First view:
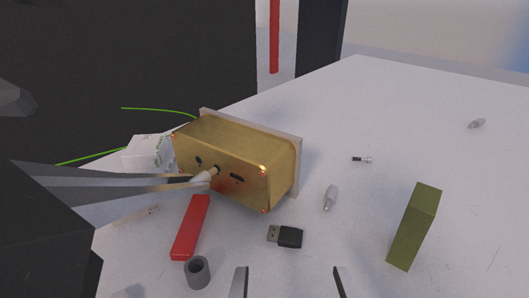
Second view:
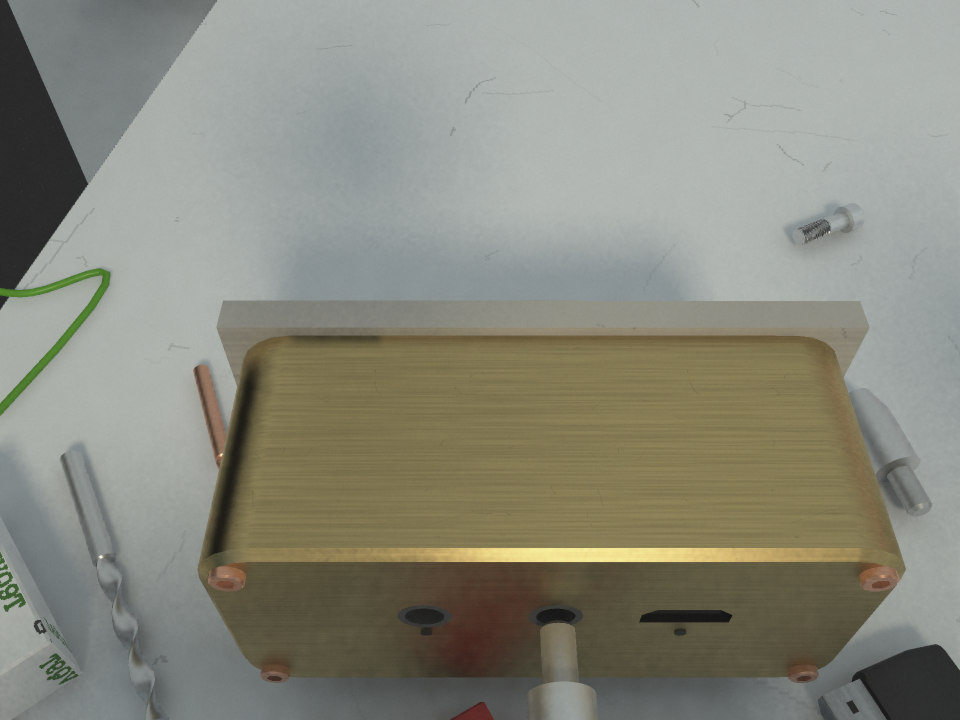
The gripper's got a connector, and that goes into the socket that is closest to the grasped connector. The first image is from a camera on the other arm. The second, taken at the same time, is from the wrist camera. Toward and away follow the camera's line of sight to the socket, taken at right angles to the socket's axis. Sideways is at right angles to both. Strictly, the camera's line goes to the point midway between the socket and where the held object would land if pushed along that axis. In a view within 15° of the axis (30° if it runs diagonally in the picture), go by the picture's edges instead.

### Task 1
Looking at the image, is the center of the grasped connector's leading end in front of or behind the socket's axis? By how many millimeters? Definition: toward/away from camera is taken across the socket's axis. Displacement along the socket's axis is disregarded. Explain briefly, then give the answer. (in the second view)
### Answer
The second view: leading end at (557, 625), socket at (555, 616)
The first view: leading end at (215, 169), socket at (217, 168)
Let g be the gap along the axis, d the offset away from the second view's camera, and s the offset to the right in the second view
s ≈ 0.2 mm
In the second view it looks 1.4 mm out along the axis: 0.92 g + 0.39 d = 1.4
In the first view it looks 0.2 mm across the axis (down is positive): 0.75 d + 0.66 s = 0.2
Solving: g = 1.5 mm, d = 0.1 mm
=> behind, 0.1 mm
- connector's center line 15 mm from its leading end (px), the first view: (202, 178)
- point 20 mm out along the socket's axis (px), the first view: (199, 181)
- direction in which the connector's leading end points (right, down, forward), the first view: [0.55, -0.43, 0.72]
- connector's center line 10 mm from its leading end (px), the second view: (561, 688)
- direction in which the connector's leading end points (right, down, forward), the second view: [0.00, -0.74, 0.67]
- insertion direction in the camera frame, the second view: [0.00, -0.78, 0.63]
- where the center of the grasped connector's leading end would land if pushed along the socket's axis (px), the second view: (556, 616)
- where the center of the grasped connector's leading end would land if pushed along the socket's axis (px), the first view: (217, 168)
